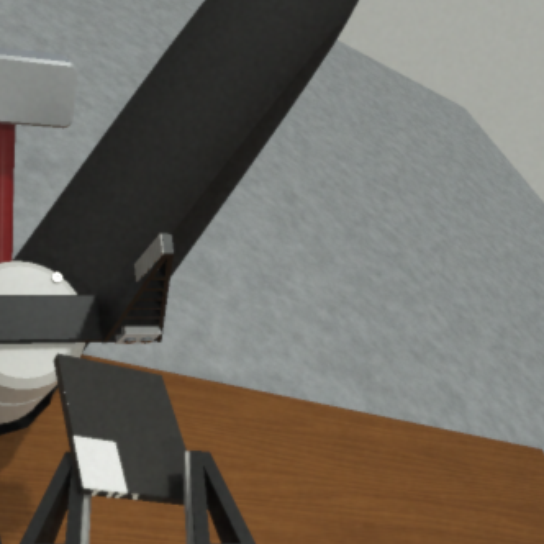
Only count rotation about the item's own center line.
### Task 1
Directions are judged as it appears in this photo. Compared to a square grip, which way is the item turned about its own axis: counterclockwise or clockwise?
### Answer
Clockwise
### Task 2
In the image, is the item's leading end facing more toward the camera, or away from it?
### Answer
Away
